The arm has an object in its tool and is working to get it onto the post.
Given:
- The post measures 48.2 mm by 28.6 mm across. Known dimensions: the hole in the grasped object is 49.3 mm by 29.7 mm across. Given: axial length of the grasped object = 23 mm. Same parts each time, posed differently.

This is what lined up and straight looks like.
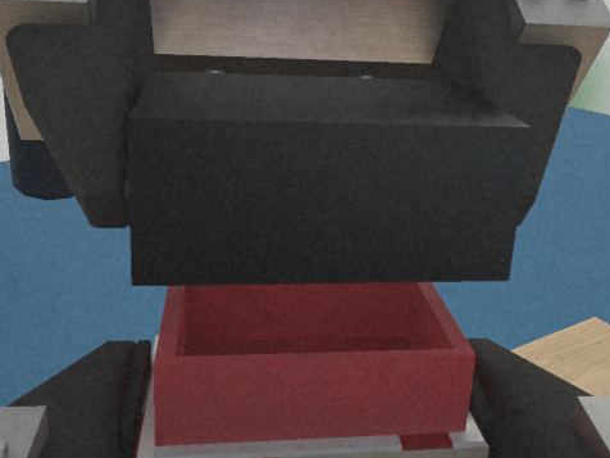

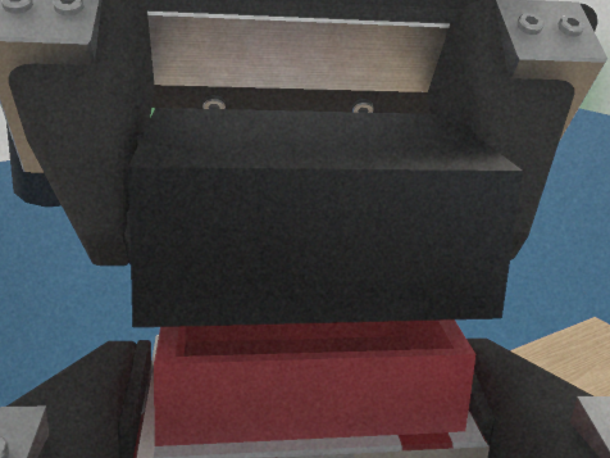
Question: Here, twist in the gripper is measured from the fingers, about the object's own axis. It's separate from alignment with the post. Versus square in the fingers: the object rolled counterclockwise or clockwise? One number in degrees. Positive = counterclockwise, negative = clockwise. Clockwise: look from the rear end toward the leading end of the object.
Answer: 0

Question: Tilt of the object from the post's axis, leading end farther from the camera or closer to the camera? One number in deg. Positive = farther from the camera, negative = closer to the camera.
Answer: 0

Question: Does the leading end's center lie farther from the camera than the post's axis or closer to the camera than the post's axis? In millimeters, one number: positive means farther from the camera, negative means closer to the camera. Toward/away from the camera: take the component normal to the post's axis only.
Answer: 0.4
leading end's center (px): (311, 271)
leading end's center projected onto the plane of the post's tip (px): (308, 308)

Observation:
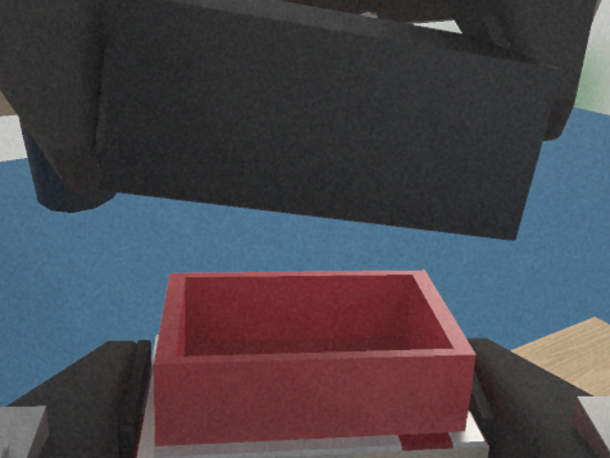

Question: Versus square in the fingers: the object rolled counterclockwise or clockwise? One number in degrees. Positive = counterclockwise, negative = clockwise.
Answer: 0

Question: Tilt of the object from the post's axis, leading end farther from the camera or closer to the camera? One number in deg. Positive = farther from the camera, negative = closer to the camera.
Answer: -1

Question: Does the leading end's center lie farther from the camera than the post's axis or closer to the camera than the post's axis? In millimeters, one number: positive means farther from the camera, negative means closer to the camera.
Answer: -6.8
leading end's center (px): (304, 174)
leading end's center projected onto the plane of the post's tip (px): (296, 331)

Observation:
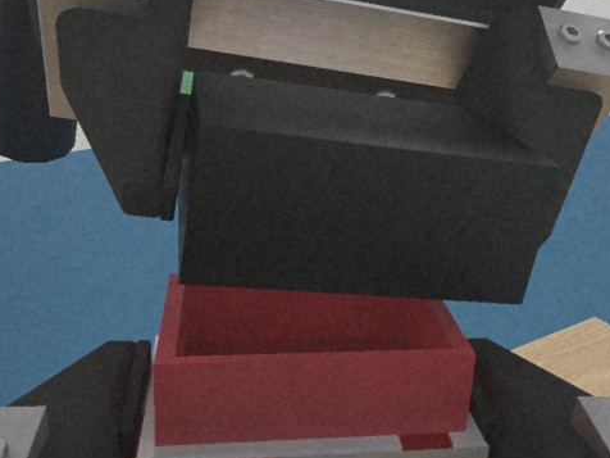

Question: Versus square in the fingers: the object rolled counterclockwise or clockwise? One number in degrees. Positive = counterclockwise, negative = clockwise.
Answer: 4

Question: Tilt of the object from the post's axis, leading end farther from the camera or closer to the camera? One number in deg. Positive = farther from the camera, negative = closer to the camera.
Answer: 0

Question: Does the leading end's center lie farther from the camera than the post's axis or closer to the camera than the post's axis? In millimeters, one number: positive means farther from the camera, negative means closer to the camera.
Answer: 4.4
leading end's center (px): (336, 245)
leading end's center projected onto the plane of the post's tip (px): (332, 298)

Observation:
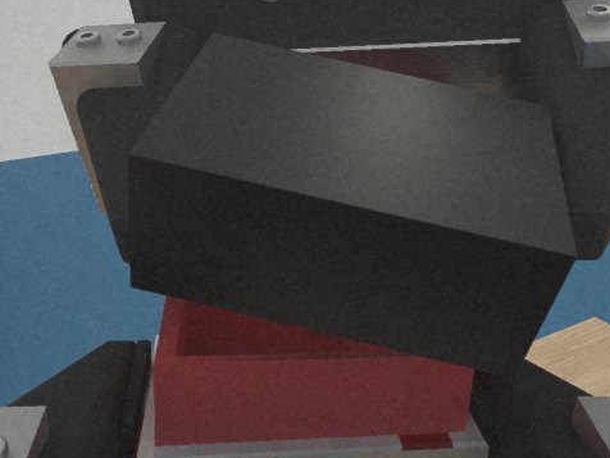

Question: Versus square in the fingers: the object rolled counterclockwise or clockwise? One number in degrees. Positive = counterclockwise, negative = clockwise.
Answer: -5

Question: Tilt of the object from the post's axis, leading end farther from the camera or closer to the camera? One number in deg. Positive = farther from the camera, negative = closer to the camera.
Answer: 20

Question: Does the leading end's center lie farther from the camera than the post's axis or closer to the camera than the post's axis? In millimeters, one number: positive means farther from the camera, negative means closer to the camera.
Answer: -5.3
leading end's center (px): (338, 249)
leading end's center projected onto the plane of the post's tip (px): (332, 328)

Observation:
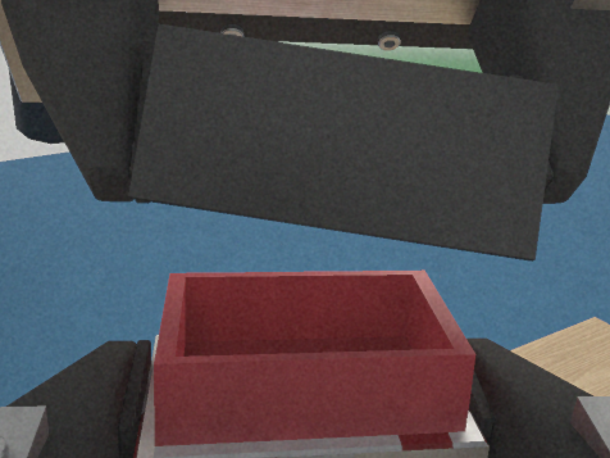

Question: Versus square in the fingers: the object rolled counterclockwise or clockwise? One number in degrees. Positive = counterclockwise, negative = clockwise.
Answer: -9

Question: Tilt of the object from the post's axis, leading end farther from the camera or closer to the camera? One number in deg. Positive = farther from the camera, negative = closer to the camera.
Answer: -20

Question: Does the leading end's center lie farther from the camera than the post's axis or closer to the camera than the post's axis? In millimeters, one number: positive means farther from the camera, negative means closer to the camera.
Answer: -5.3
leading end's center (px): (330, 224)
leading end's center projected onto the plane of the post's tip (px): (324, 327)

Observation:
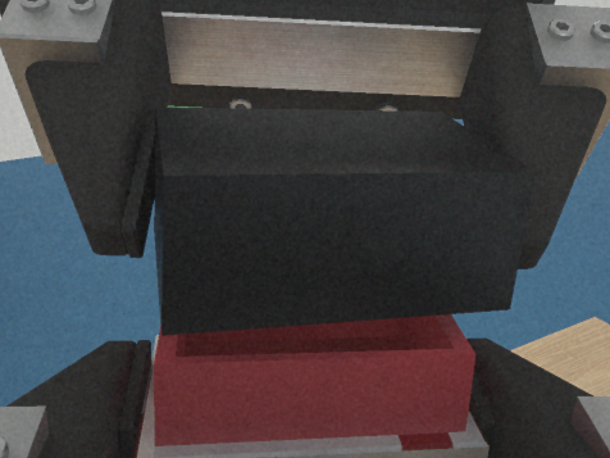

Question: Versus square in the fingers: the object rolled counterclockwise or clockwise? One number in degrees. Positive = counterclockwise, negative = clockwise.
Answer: 13

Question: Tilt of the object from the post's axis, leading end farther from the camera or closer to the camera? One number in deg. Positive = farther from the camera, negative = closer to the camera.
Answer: 1

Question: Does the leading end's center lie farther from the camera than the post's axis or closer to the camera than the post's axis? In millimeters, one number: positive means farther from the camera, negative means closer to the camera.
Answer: 2.1
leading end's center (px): (319, 268)
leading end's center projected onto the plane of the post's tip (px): (317, 304)

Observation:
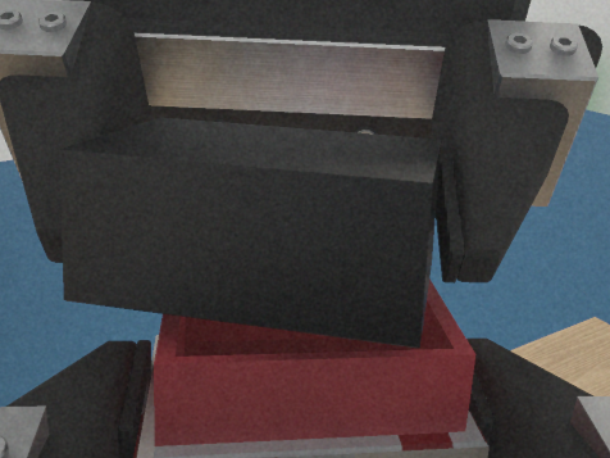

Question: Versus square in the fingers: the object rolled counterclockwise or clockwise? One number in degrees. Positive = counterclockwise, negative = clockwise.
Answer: -11

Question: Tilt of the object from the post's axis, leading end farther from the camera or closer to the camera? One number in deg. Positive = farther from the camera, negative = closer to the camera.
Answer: -5

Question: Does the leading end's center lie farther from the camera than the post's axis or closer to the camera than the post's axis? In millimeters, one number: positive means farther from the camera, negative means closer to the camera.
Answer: 0.5
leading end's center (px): (266, 281)
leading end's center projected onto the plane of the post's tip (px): (265, 307)
